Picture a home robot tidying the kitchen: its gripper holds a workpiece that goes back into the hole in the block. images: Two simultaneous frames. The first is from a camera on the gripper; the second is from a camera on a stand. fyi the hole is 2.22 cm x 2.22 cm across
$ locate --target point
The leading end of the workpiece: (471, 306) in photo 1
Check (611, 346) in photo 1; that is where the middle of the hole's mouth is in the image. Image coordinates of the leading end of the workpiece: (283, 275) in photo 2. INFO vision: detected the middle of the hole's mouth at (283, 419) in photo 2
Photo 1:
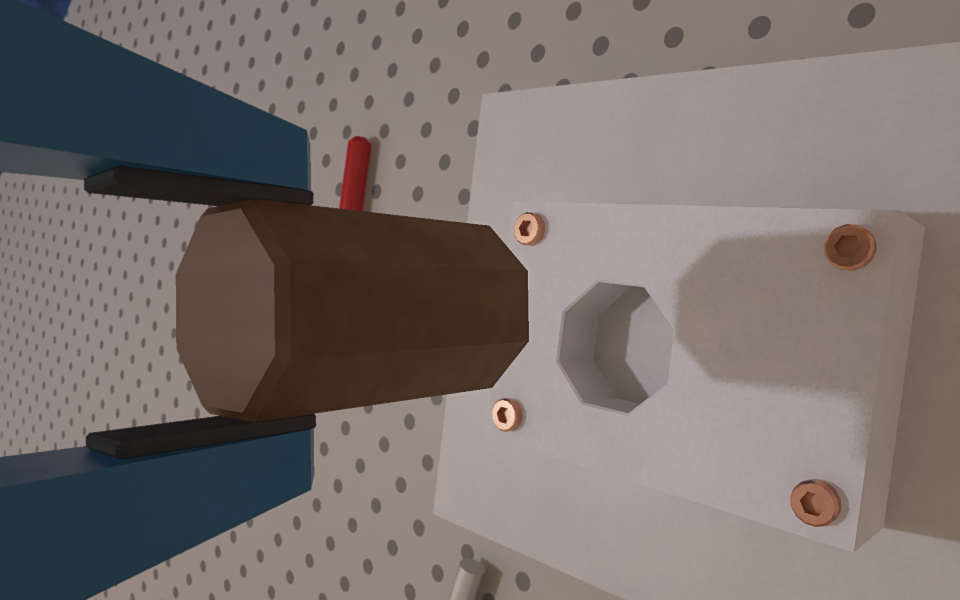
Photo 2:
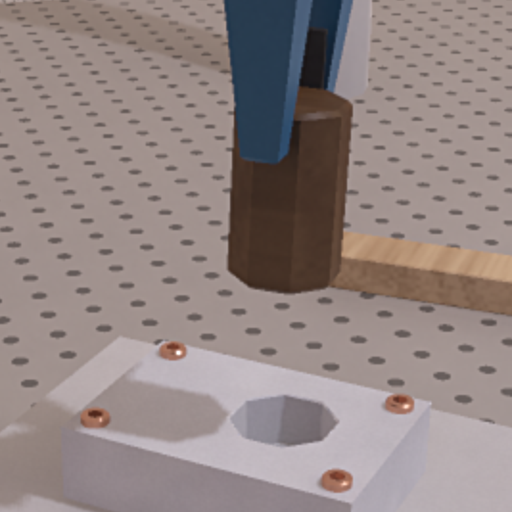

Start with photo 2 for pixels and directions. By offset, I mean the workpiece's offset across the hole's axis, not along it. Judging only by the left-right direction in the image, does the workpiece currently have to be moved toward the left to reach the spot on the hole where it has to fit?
No
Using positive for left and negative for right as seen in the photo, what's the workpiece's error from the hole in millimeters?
+1 mm
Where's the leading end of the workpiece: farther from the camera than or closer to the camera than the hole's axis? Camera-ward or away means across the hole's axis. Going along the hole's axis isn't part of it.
closer
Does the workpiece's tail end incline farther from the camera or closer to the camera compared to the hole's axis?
farther
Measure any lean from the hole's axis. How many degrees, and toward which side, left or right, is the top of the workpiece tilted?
1.7 degrees, right
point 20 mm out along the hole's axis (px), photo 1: (546, 345)
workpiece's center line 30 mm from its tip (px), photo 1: (283, 309)
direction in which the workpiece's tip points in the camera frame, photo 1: [0.68, 0.00, 0.74]
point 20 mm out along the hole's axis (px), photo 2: (286, 338)
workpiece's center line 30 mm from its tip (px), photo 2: (292, 135)
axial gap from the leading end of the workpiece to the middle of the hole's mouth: 37 mm
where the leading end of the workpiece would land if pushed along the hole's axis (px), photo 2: (278, 431)
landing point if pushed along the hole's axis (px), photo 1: (609, 315)
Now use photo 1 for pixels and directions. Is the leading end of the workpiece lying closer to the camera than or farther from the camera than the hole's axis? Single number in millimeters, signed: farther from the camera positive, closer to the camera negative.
1
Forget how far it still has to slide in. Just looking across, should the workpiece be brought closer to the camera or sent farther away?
closer
